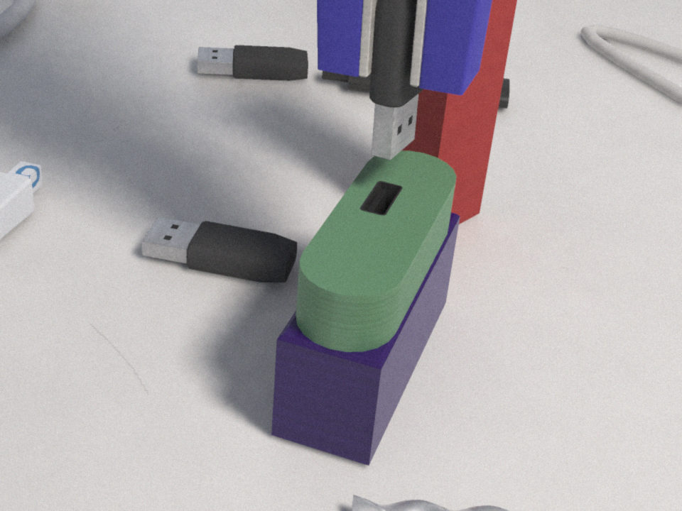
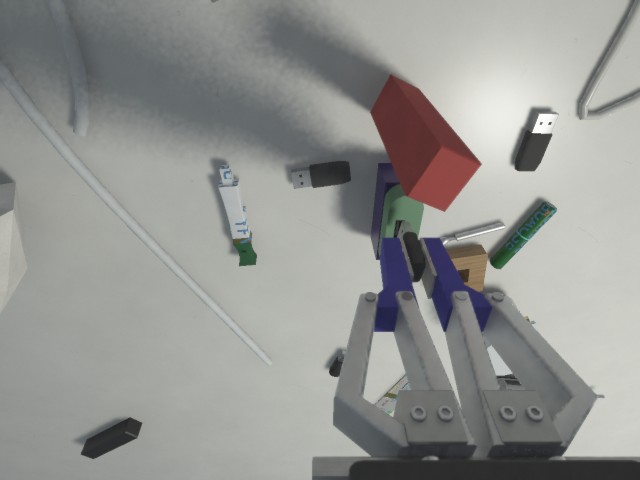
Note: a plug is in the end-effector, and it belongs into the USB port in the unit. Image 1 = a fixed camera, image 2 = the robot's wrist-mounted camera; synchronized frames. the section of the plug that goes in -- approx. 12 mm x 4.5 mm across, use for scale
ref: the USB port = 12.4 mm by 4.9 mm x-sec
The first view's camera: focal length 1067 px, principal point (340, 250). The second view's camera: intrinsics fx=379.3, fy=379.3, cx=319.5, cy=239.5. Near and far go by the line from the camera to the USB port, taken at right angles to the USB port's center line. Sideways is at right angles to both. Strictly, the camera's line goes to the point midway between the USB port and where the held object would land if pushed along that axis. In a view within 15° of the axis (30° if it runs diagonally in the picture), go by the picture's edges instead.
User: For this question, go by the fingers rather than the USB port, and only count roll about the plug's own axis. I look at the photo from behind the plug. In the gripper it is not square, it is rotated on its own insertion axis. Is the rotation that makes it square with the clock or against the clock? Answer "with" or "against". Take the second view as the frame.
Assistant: against
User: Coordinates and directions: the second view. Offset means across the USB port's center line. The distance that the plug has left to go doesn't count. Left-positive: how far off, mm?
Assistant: -2.0 mm
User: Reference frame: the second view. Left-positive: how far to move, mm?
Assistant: 2.0 mm
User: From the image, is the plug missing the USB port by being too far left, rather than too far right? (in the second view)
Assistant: No
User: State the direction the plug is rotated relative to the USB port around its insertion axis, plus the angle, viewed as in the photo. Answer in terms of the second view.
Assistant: clockwise, 8°
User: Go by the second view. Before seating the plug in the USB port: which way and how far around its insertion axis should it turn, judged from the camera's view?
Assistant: counterclockwise 8°
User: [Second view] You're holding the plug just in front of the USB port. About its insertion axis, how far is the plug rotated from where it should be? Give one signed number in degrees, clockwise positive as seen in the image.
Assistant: +8°
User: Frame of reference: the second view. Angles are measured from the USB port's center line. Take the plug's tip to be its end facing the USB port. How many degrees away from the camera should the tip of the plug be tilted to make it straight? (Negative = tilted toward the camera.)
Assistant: -3°
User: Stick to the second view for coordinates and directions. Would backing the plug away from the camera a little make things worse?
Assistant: No
